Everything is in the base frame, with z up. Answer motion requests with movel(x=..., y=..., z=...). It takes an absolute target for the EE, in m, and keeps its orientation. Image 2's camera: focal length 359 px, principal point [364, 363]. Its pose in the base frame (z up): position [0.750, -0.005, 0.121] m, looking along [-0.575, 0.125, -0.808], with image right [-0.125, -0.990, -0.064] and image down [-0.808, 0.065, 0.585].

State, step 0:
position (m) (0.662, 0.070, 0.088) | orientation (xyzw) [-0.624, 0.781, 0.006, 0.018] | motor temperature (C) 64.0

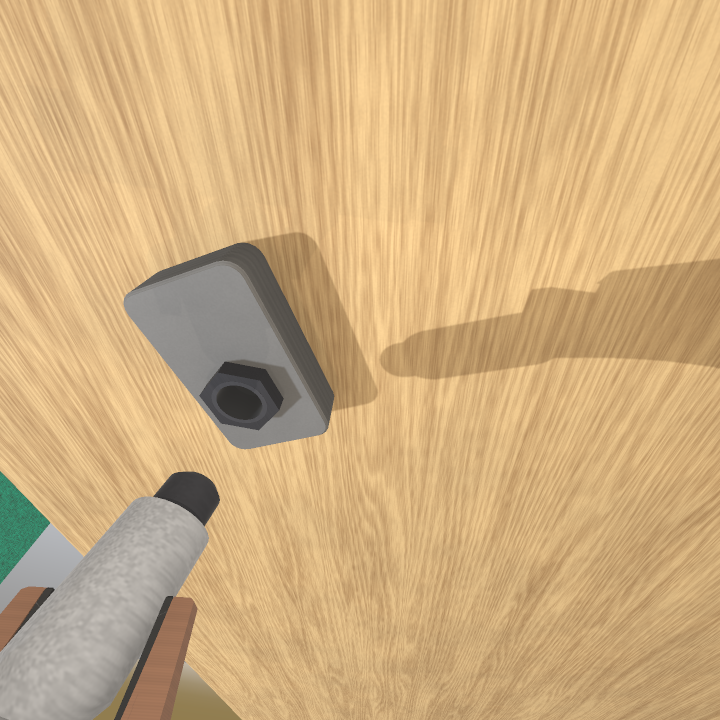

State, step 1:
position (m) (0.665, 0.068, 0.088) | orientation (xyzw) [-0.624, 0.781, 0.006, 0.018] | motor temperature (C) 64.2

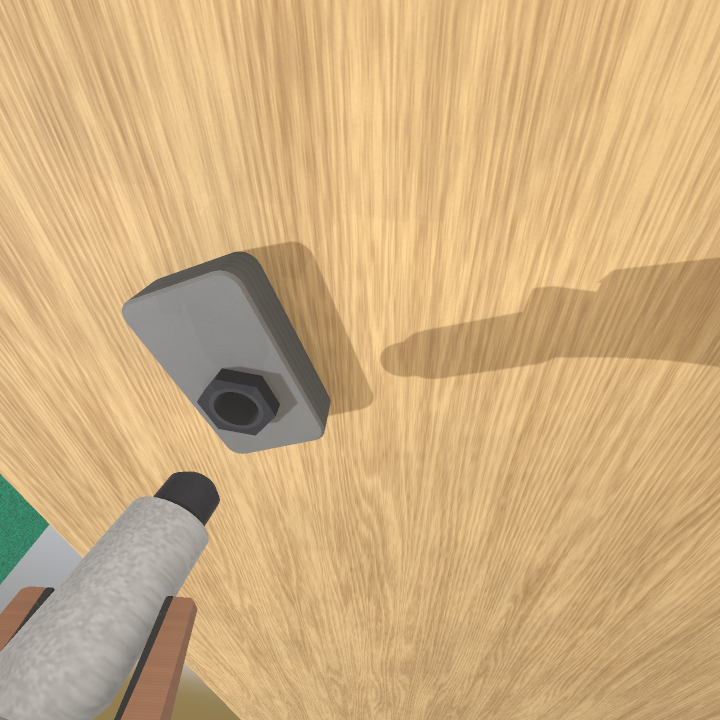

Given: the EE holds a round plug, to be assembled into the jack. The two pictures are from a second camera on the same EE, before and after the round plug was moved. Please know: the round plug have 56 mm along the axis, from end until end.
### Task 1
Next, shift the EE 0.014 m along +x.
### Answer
movel(x=0.679, y=0.068, z=0.088)

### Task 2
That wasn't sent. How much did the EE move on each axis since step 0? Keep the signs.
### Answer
(0.003, -0.002, 0.000)

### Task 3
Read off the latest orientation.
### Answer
[-0.624, 0.781, 0.006, 0.018]
